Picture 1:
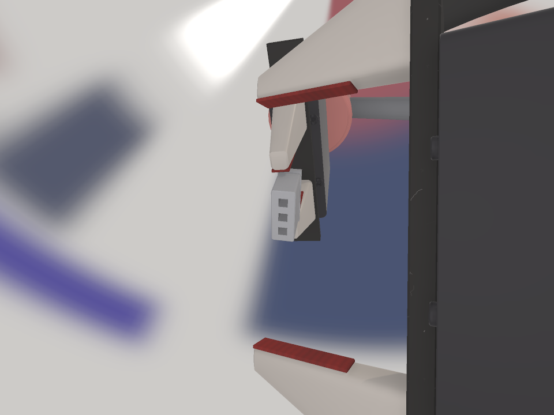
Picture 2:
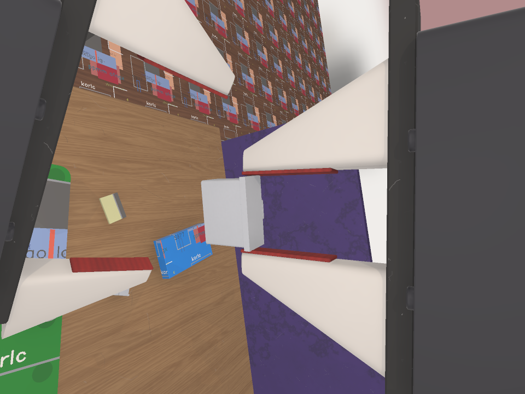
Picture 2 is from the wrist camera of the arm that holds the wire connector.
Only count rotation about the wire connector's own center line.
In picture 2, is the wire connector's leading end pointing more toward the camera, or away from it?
away

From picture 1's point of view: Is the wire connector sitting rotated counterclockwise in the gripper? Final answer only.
no
